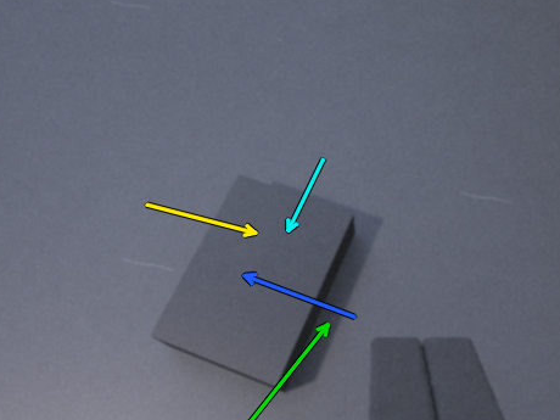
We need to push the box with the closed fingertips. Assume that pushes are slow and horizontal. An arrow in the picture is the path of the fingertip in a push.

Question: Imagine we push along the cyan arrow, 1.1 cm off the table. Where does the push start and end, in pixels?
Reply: From (323, 159) to (288, 230)

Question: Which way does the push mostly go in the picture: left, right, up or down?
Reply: down

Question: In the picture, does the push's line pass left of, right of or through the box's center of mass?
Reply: Through it

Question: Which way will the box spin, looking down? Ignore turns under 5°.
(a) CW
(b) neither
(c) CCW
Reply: b
